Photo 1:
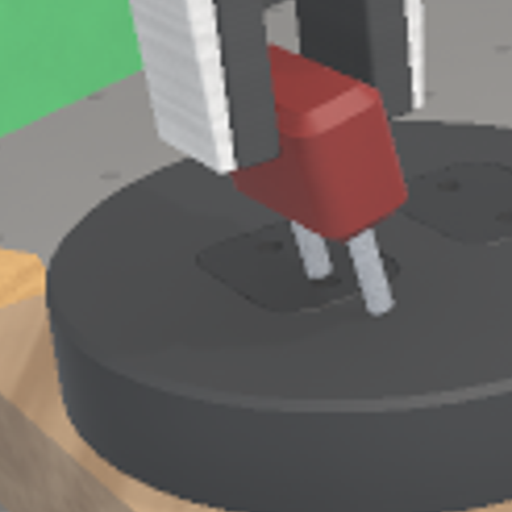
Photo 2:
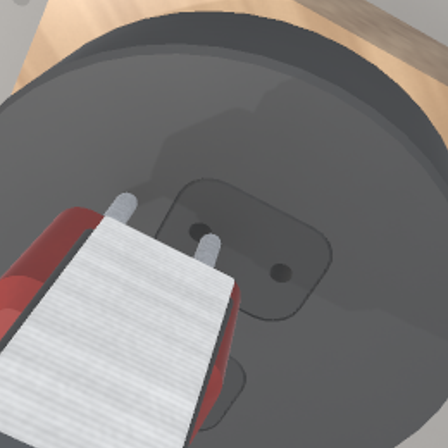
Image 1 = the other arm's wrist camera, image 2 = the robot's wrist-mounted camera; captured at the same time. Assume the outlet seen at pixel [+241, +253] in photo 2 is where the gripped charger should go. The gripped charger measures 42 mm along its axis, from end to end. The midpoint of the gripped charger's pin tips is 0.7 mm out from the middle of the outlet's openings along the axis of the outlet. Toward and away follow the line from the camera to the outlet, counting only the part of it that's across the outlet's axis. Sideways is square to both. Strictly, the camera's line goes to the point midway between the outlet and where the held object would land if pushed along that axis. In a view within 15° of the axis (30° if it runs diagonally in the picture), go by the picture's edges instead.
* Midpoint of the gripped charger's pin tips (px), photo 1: [350, 290]
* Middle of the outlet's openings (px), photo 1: [297, 263]
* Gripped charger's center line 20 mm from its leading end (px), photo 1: [320, 192]
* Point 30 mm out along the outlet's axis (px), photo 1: [283, 107]
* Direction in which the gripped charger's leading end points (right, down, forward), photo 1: [0.19, 0.81, 0.55]
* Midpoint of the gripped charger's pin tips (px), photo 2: [169, 222]
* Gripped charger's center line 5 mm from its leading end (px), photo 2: [162, 235]
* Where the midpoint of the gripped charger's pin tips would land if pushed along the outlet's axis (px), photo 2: [170, 219]
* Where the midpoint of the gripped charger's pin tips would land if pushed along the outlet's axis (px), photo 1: [350, 293]
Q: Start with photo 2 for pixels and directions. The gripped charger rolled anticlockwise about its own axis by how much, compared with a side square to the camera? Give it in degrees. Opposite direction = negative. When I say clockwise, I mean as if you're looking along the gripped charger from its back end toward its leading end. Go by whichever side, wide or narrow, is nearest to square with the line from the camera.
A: -2
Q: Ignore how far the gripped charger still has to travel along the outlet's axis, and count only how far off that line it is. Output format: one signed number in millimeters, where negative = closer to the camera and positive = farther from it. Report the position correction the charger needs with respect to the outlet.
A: 1
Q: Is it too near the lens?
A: Yes
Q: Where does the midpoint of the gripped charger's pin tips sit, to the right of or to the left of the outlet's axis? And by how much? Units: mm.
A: Left, 16 mm
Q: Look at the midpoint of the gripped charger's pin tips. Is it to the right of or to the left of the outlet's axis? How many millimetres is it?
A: Left, 16 mm
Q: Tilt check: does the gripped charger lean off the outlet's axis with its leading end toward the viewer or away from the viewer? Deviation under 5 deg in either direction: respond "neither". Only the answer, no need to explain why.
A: Away
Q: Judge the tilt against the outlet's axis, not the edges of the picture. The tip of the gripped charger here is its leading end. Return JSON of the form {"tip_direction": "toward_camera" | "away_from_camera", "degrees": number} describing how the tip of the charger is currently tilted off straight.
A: {"tip_direction": "away_from_camera", "degrees": 12}
